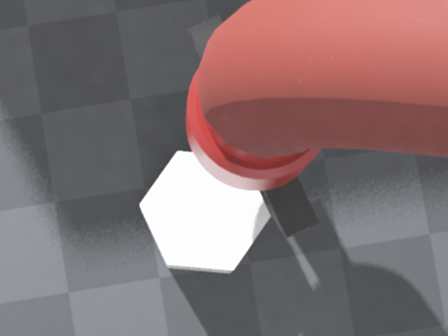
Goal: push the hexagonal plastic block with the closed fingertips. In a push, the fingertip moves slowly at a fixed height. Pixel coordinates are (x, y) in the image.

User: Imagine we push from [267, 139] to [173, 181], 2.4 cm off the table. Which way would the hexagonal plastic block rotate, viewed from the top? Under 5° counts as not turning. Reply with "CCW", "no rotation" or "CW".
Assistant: CCW
